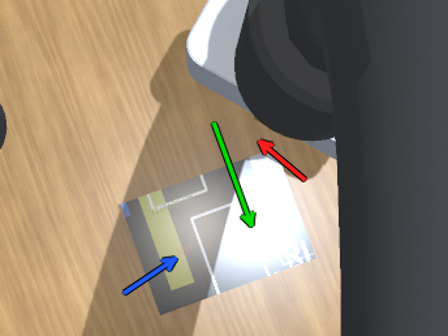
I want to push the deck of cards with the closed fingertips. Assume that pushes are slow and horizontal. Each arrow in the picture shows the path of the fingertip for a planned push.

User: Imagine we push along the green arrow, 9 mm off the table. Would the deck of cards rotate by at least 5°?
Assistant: Yes.
